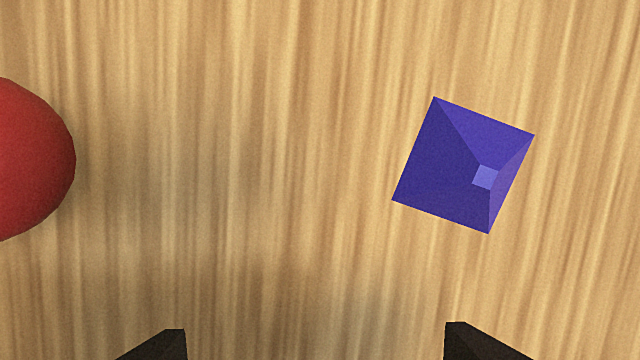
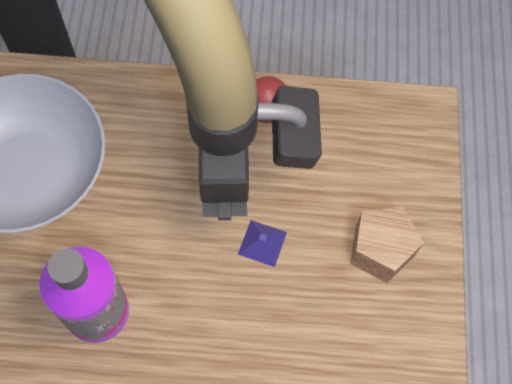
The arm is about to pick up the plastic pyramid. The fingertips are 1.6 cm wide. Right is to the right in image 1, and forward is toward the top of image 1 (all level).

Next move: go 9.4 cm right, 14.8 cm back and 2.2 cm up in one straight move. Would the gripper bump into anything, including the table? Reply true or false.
true
